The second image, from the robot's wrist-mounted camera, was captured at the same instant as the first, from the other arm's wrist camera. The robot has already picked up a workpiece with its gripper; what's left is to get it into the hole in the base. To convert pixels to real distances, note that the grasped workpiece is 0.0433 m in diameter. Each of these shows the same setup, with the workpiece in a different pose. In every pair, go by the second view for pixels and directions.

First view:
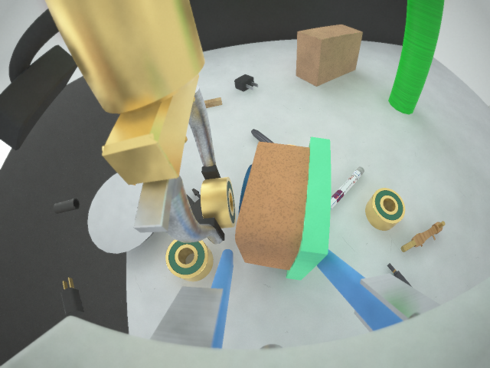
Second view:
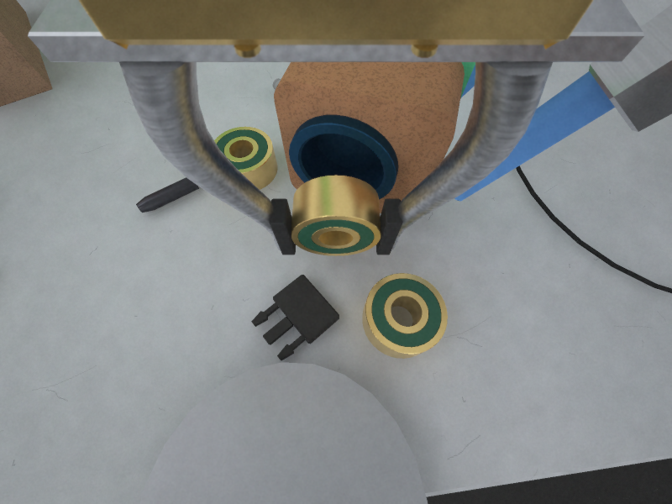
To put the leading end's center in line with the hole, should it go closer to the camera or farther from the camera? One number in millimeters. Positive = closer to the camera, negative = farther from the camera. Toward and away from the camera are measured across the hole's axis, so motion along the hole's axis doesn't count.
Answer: +7.1

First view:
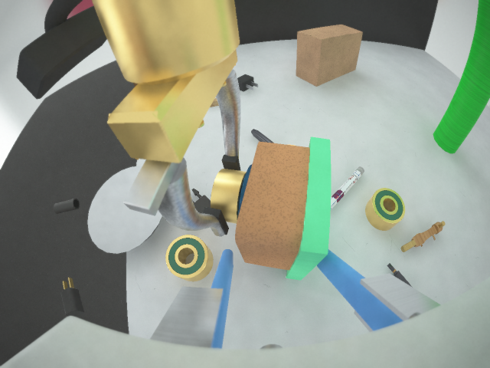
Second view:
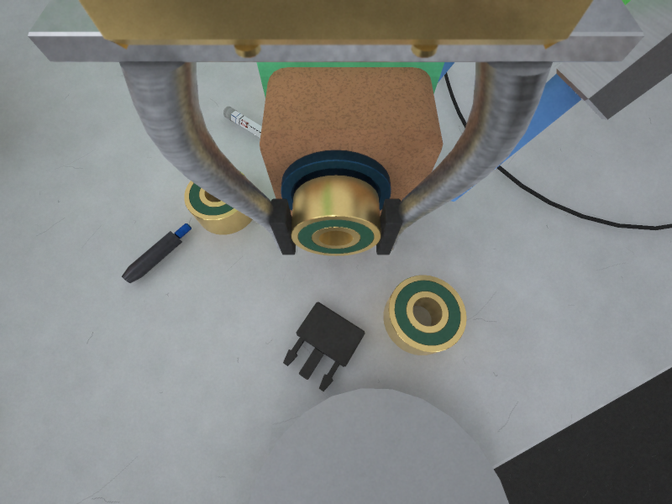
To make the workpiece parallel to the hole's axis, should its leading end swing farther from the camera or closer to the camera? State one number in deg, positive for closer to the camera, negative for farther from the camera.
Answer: 0
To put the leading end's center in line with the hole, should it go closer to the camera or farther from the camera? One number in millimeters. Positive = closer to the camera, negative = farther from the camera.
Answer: 0.0

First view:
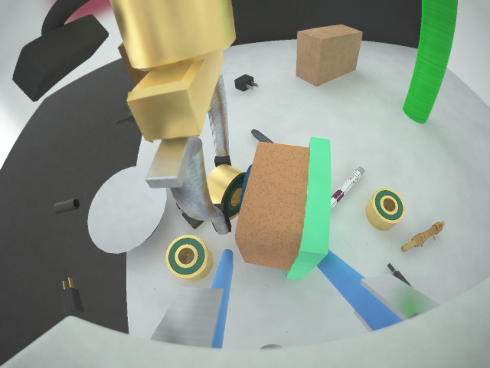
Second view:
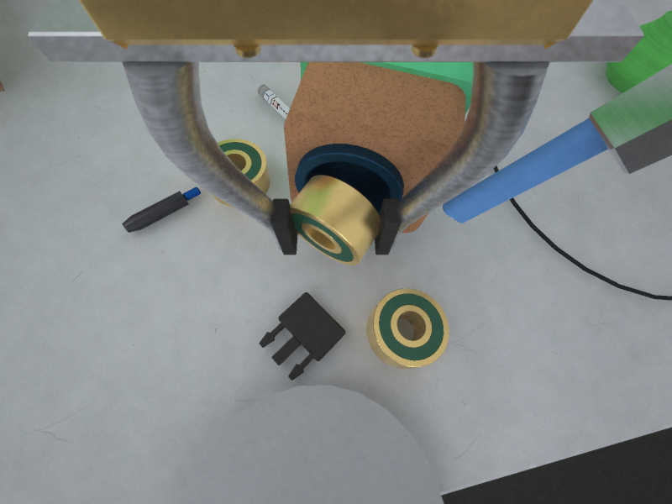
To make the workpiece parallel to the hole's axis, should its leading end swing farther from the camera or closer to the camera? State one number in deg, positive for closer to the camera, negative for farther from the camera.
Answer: -6
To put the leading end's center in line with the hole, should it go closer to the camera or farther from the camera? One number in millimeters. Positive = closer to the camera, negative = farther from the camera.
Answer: 0.0

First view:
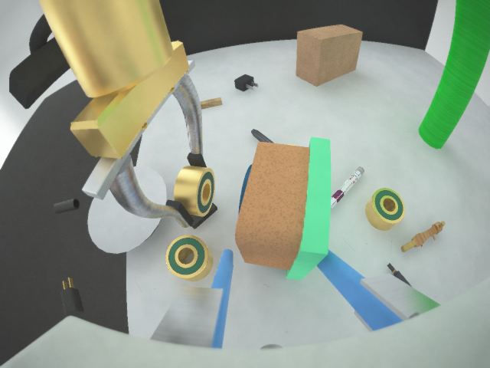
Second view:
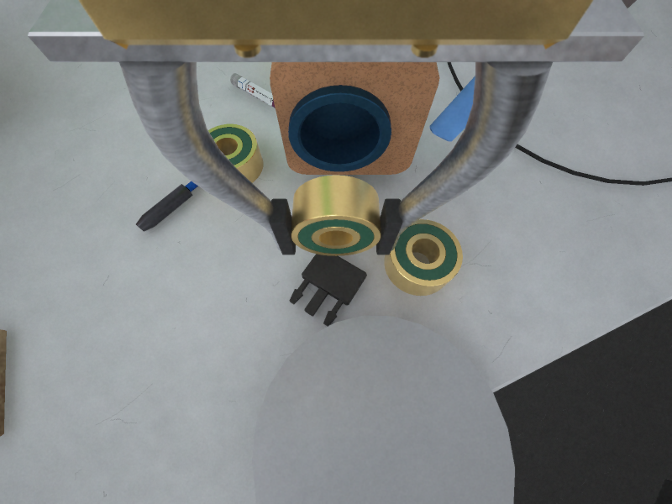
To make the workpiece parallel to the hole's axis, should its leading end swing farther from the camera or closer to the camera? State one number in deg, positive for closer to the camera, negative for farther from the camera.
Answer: 0
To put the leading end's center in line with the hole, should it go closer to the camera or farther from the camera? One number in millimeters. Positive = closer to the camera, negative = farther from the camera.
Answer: +4.5

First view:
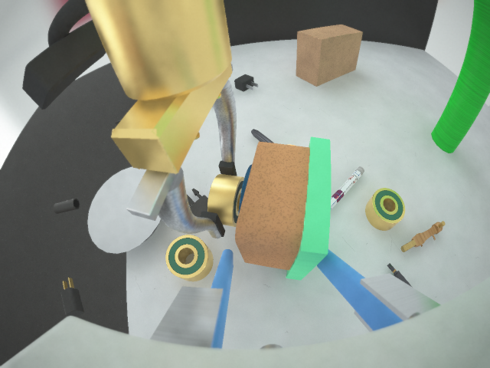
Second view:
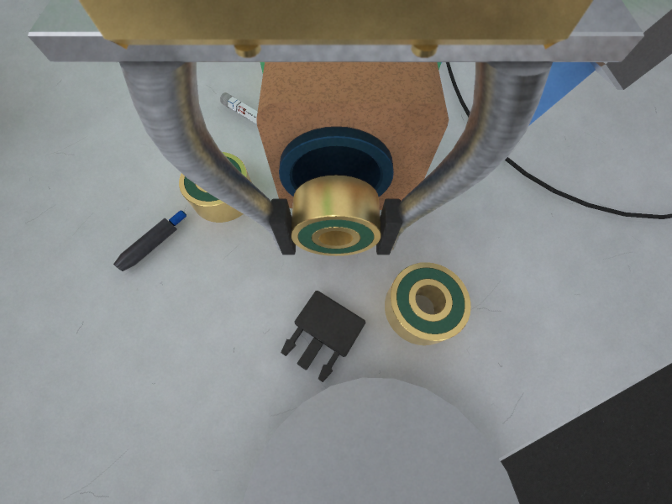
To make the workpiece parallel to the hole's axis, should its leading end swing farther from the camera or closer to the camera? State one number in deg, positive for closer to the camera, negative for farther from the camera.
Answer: 0
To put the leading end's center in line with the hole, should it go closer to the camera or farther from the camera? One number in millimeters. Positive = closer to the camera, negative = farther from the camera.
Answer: +8.5
